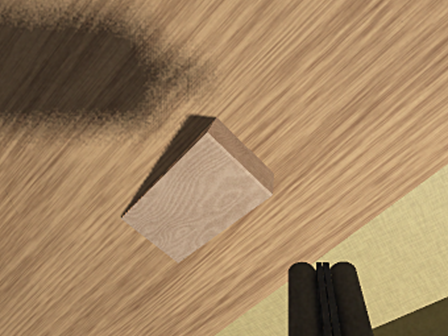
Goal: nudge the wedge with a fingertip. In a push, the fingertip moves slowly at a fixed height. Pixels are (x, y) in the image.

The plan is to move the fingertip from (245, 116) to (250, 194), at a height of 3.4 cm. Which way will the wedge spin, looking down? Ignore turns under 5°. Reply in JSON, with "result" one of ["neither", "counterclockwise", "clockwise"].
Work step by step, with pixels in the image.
In the image, it goes mostly down.
The center of mass is at (206, 189). Projected to the push's height, it's at (201, 201).
The push's line passes right of the center of mass.
Pushing down, right of the center of mass, turns it clockwise.
Answer: {"result": "clockwise"}
